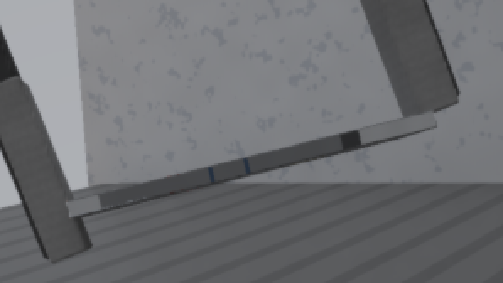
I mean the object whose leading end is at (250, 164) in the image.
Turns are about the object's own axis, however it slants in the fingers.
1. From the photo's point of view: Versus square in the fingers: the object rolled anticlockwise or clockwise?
Clockwise
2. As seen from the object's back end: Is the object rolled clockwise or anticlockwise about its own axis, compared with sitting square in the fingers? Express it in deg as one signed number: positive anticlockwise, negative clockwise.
8
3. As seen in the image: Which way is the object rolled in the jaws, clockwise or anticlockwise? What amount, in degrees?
Clockwise, 8°
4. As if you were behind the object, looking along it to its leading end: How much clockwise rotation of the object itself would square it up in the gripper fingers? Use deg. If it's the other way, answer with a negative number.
8
